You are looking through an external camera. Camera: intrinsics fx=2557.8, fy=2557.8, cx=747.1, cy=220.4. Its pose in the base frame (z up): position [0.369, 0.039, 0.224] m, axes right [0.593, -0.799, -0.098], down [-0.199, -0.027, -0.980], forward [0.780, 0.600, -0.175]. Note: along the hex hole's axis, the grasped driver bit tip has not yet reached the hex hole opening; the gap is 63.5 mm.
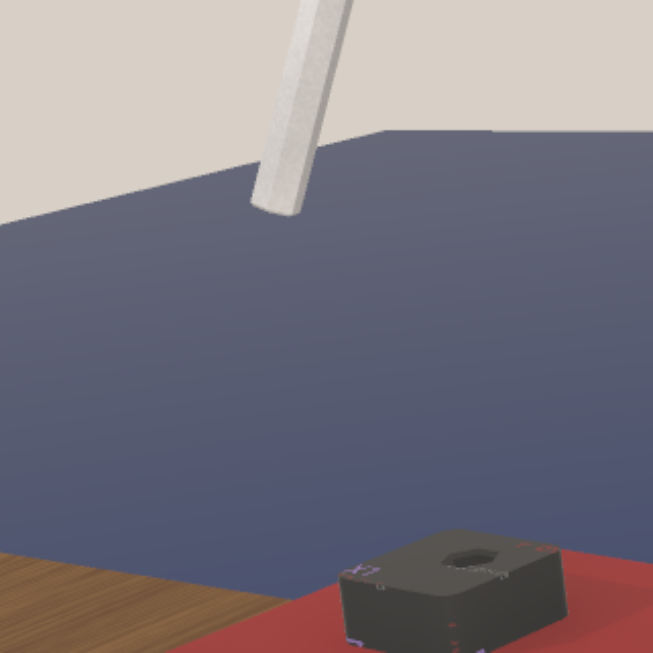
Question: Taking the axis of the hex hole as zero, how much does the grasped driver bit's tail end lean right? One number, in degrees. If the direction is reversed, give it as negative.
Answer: 21.1
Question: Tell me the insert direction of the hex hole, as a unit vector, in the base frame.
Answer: [0.00, 0.00, -1.00]
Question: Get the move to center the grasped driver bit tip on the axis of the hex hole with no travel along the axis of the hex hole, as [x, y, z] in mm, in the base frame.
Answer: [19.3, -15.4, 0.0]
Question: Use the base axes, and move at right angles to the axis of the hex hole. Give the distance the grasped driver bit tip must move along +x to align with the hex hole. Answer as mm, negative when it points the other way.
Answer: 19.3
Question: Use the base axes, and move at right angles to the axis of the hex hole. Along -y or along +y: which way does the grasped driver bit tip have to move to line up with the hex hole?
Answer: -y
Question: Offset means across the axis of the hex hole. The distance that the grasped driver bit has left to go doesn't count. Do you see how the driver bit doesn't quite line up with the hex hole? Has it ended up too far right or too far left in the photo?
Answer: It's ended up too far left.
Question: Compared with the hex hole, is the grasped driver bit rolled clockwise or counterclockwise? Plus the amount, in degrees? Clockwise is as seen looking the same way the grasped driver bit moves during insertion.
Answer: 0.0 deg
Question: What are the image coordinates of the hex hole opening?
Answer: [470, 558]
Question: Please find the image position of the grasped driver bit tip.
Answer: [274, 210]
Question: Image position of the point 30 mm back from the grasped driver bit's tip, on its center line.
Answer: [319, 32]
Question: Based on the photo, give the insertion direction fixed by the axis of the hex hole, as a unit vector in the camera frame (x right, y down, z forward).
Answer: [0.10, 0.98, 0.17]
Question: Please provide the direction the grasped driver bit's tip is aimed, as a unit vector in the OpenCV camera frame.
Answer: [-0.26, 0.96, 0.12]
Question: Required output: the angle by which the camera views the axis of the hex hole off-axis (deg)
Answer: 73.2 deg
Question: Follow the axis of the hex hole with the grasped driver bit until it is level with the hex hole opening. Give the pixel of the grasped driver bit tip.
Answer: [324, 583]
